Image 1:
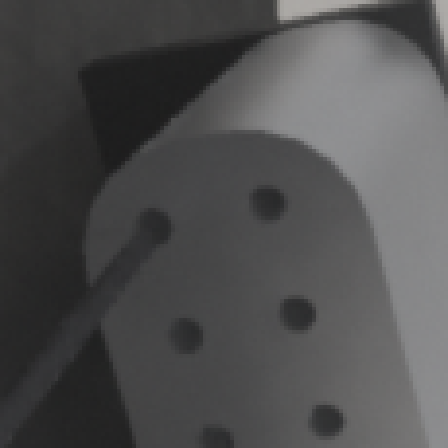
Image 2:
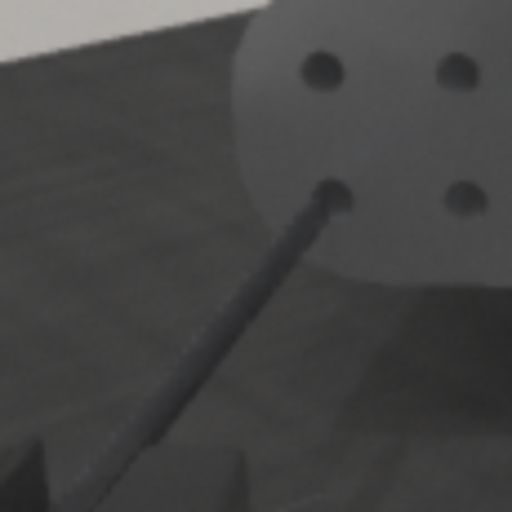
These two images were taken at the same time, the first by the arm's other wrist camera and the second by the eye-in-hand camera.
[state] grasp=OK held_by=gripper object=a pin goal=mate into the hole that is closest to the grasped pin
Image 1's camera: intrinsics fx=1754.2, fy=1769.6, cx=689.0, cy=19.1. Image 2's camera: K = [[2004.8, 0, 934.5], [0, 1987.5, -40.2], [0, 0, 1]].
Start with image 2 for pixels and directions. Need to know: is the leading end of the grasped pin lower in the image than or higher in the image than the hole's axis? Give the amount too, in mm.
0 mm
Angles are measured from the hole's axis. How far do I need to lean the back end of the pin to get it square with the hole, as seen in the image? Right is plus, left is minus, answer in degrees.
-3°
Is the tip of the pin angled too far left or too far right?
Too far left
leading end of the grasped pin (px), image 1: (154, 229)
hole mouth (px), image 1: (153, 227)
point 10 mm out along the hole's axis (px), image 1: (120, 263)
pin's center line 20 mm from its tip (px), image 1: (85, 316)
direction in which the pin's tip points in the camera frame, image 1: [0.00, -0.25, 0.97]
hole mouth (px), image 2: (332, 199)
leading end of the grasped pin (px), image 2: (327, 198)
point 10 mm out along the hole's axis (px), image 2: (291, 244)
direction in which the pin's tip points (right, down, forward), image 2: [0.00, -0.25, 0.97]
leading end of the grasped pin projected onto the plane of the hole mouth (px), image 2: (331, 194)
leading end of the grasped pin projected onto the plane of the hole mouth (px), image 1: (157, 225)
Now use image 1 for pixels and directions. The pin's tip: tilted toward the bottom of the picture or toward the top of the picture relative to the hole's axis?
up
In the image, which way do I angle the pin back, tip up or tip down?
Tip down
